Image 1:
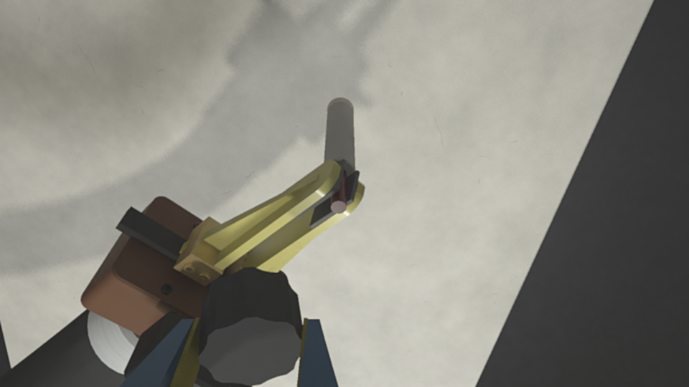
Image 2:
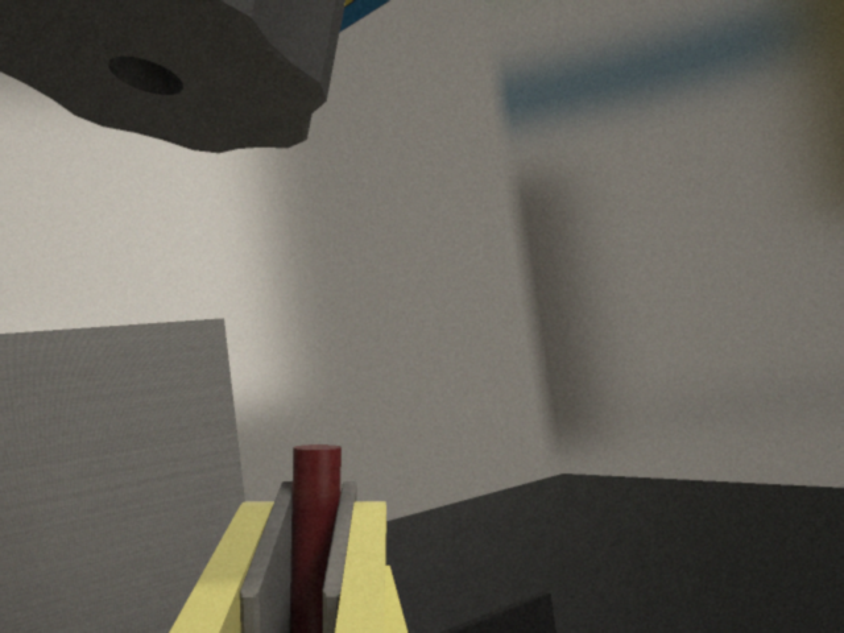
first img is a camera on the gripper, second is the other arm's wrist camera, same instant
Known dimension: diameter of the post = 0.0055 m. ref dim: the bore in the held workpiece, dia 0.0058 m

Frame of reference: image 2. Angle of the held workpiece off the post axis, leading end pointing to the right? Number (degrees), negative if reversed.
-9
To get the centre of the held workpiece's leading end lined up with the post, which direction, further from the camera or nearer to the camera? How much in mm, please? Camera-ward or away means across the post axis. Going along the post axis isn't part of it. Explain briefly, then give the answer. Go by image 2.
Image 2: leading end at (146, 76), post at (317, 447)
Image 1: leading end at (250, 301), post at (338, 207)
Let g be the gap along the axis, d the offset away from image 2's camera, and s the offset to the right in image 2
s ≈ -16.6 mm
In image 2 it looks 29.5 mm out along the axis: 0.99 g + 0.11 d + 0.01 s = 29.5
In image 1 it looks 29.5 mm out along the axis: 0.59 g - 0.7 d + 0.41 s = 29.5
Solving: g = 32.7 mm, d = -24.3 mm
Answer: 24.3 mm further
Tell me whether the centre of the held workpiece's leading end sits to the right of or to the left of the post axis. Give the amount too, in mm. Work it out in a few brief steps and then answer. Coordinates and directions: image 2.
Leading end at (146, 76), post at (317, 447)
Gap along the axis ≈ 32.5 mm
Pushed straight on, it lands at (132, 485)
Its miss has a component of 176.9 px to the left
Scale that way ≈ 10.67 px/mm
Offset = 176.9 / 10.67 = 16.6 mm
Answer: 16.6 mm left
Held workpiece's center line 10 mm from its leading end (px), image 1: (252, 326)
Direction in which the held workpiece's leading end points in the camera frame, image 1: [-0.19, -0.56, 0.81]
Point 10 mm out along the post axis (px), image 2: (318, 360)
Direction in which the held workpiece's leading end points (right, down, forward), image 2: [-0.14, 0.97, -0.20]
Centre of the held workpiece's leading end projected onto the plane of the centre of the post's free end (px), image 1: (265, 234)
